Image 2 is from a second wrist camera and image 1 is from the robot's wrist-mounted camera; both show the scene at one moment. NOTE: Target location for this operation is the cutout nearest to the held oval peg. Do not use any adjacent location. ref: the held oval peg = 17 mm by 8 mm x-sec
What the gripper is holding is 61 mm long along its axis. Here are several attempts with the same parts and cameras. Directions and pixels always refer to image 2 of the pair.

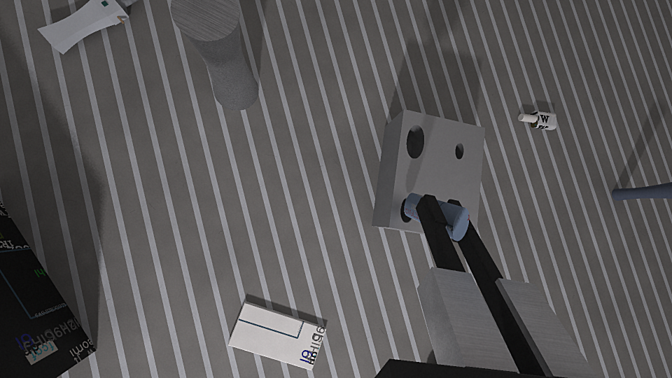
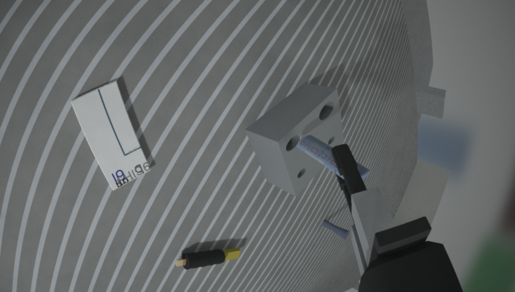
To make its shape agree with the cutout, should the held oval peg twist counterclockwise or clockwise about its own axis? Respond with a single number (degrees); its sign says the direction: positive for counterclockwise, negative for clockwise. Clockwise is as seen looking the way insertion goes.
1
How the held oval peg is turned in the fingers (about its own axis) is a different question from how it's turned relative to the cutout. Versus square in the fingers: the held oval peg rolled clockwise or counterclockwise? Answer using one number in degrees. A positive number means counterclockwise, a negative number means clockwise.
0

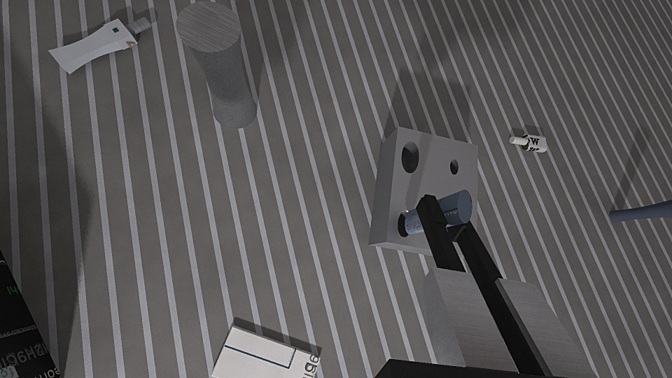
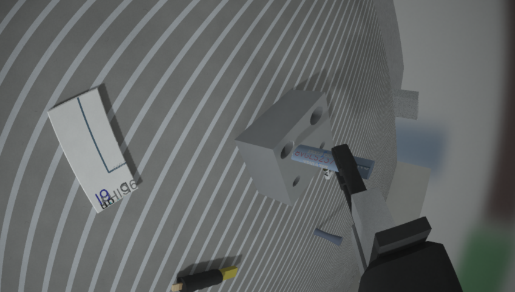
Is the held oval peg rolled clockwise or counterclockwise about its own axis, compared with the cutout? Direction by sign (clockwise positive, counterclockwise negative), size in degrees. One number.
0
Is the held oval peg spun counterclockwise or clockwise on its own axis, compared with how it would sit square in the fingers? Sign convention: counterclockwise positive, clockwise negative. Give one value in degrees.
0
